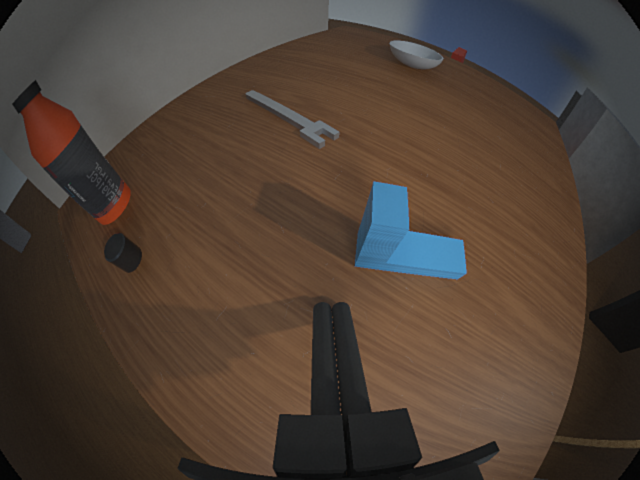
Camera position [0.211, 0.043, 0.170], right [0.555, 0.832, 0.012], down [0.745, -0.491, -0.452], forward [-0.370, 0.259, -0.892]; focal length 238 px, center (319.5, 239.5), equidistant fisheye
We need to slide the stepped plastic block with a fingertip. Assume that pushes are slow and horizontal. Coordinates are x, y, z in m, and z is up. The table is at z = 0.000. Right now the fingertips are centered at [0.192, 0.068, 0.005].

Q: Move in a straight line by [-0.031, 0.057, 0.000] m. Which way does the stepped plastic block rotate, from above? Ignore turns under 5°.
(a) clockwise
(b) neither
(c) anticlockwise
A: a

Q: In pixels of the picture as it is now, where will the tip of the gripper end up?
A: [367, 236]

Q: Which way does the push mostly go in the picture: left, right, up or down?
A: up

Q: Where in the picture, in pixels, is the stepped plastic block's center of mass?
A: [400, 242]
